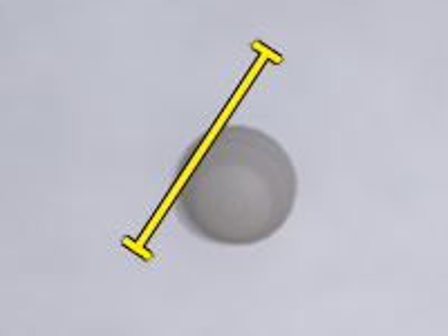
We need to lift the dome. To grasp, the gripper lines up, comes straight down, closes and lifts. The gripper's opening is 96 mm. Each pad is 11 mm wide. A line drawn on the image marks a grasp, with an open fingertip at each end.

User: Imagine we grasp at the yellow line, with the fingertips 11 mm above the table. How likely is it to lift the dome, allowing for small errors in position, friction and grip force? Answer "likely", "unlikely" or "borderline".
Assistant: unlikely
